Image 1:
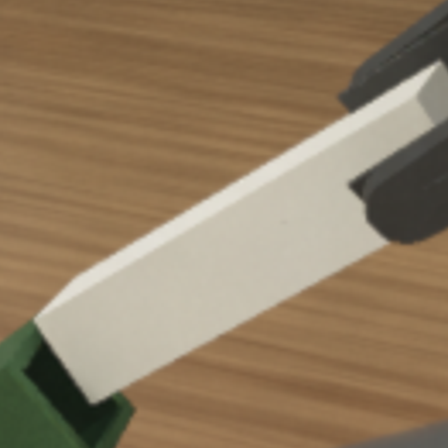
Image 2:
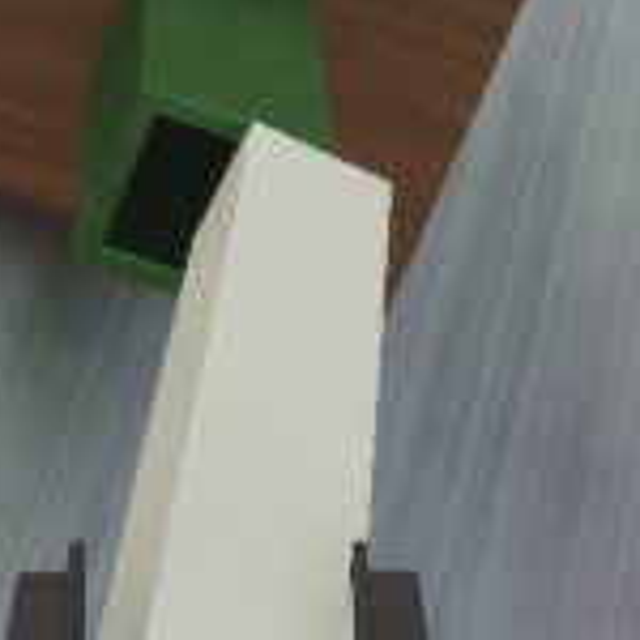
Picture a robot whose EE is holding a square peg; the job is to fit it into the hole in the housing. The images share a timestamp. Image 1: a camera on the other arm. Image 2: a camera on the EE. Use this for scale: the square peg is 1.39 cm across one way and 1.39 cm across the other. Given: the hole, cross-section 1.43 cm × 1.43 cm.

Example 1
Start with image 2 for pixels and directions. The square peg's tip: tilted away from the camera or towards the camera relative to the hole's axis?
Towards
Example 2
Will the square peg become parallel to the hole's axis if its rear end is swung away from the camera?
No
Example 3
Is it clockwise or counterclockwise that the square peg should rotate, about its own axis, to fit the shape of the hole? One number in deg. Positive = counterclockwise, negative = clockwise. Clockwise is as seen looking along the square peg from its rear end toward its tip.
+3
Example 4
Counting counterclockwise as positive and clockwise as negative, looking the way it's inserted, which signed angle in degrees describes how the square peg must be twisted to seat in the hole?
3°
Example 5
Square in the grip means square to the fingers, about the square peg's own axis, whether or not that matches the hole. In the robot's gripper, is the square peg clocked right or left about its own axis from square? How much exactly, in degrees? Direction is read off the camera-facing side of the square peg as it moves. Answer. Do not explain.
23° right
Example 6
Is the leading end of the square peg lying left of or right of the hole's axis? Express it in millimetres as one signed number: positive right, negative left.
+8.3
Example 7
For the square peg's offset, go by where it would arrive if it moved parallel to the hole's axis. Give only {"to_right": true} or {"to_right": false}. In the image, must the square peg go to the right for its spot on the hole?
{"to_right": false}
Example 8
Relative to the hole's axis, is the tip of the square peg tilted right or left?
Right
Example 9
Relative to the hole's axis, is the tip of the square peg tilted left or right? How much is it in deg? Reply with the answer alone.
8° right
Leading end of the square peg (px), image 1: (83, 340)
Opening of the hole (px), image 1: (74, 387)
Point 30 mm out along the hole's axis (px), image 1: (240, 266)
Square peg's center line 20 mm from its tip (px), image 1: (192, 277)
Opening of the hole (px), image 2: (201, 207)
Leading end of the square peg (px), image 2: (291, 211)
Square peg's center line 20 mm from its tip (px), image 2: (270, 345)
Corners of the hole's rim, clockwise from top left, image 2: (156, 117), (299, 164), (245, 294), (103, 248)
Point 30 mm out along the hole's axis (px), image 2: (205, 407)
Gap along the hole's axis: 1.6 mm
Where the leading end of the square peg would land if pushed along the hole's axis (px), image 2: (290, 203)
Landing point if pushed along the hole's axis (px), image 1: (75, 346)
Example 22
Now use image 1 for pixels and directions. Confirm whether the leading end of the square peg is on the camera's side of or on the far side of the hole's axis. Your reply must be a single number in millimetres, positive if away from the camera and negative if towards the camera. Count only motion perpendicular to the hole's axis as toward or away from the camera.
+7.0
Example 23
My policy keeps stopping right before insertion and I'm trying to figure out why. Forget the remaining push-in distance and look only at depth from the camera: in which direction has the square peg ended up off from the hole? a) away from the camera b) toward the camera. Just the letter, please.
a
